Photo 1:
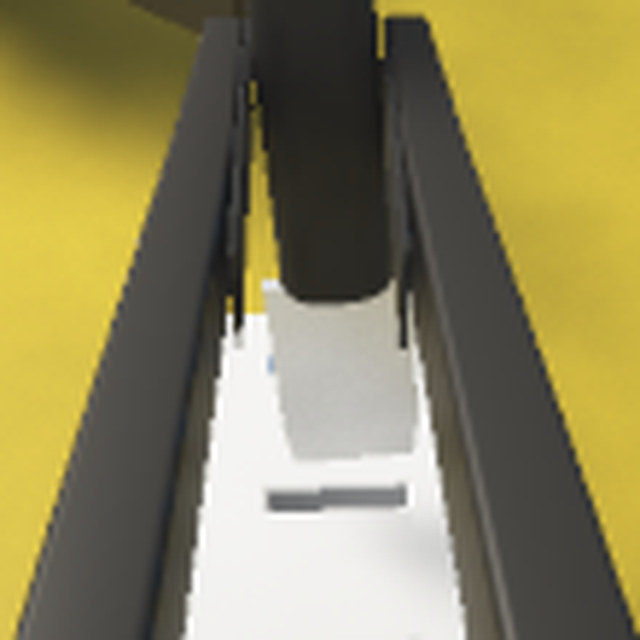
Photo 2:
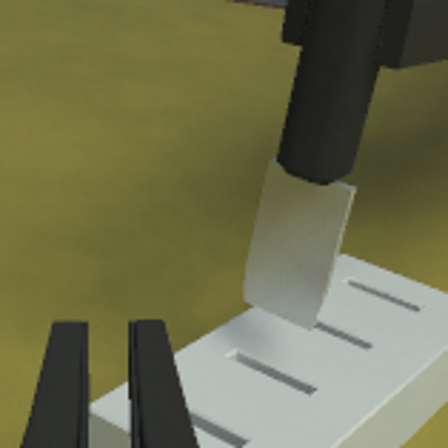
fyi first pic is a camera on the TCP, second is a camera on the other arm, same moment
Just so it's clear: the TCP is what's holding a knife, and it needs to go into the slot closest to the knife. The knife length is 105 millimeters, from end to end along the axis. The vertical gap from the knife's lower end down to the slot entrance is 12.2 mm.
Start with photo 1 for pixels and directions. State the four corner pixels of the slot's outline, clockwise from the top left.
[269, 488], [406, 484], [408, 504], [269, 509]

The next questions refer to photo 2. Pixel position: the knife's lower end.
[277, 315]

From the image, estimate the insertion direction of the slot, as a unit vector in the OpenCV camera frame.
[-0.12, 0.86, 0.50]

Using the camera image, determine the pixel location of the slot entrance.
[272, 370]

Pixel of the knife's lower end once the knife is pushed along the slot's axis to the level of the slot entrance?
[267, 362]

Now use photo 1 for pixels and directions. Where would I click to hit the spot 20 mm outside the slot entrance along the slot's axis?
[333, 408]

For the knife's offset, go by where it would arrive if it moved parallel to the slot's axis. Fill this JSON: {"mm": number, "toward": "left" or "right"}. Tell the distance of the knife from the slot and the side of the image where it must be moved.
{"mm": 2.6, "toward": "left"}

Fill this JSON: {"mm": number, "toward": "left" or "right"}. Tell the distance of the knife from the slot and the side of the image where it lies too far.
{"mm": 2.6, "toward": "right"}

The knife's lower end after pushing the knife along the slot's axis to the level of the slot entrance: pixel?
[356, 508]

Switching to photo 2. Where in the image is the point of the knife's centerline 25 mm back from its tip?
[302, 211]

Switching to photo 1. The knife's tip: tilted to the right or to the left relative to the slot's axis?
right

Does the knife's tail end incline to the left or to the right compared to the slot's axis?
left

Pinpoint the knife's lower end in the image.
[354, 456]

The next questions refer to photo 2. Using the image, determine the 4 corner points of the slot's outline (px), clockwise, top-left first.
[228, 355], [237, 349], [317, 386], [308, 392]

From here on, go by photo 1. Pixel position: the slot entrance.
[338, 497]

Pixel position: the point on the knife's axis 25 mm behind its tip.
[341, 328]

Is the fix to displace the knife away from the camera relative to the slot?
Yes

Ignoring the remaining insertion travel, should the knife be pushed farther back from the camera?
Yes.

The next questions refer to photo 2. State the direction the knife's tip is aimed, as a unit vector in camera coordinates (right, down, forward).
[-0.13, 0.83, 0.54]

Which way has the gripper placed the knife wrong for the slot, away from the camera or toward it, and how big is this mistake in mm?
Away from the camera, 3.1 mm.
